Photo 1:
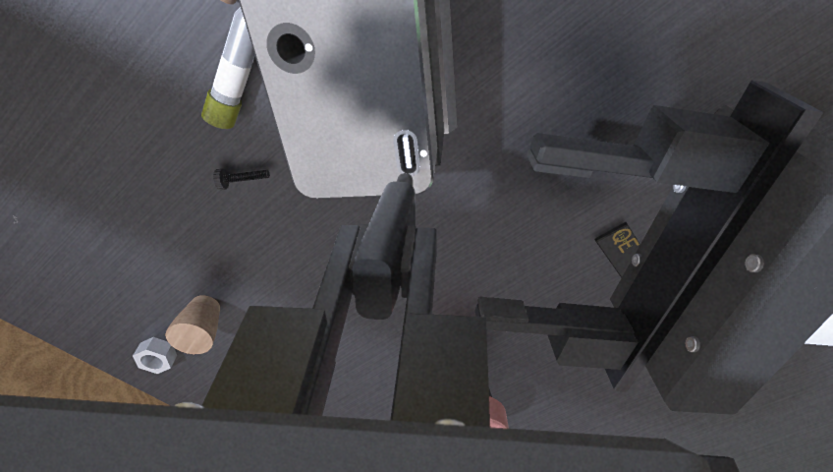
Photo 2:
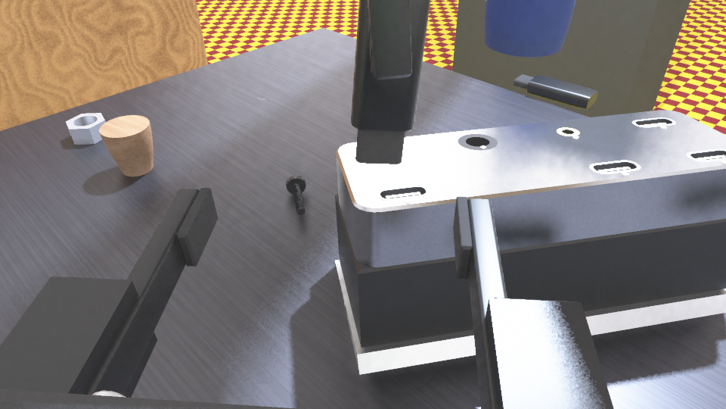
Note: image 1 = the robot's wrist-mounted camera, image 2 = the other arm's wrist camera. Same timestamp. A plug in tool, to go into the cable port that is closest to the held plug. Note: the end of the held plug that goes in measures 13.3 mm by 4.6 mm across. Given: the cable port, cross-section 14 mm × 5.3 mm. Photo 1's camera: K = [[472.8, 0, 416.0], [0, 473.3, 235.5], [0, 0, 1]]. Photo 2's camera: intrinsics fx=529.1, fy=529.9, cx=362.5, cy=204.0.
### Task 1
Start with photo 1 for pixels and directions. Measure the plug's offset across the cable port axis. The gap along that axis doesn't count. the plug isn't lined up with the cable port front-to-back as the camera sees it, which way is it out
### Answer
back, away from the camera

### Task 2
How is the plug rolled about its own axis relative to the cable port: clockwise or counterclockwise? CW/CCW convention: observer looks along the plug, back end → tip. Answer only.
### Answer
clockwise

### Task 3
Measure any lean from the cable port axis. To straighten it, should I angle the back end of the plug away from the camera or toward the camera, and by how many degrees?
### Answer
Away from the camera, 6 degrees

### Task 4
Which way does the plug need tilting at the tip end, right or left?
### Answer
Left

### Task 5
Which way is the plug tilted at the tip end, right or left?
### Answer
Right

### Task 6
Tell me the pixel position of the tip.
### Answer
x=405, y=192

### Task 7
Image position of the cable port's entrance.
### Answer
x=406, y=154

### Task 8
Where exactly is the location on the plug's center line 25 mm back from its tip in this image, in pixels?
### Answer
x=392, y=232

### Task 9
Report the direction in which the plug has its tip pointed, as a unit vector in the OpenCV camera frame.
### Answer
[0.12, -0.50, 0.86]

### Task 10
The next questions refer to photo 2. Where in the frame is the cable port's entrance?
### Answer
x=403, y=192

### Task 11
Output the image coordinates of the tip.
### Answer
x=378, y=160

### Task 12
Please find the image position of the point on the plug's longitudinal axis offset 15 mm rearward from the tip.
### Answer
x=383, y=110

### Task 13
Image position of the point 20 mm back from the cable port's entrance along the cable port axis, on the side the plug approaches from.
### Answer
x=403, y=131

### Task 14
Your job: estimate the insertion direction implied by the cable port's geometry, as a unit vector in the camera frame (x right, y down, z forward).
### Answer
[0.03, 0.86, 0.51]

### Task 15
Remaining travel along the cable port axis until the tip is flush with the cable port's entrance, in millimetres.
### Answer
12 mm

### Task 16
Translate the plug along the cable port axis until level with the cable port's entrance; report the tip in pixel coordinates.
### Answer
x=379, y=195

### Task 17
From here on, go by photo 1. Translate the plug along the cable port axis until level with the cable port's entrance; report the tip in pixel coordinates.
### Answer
x=409, y=174

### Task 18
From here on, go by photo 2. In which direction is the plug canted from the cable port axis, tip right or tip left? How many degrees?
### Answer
6° left

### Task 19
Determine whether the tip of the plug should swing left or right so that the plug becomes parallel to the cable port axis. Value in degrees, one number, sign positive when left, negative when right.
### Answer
-6
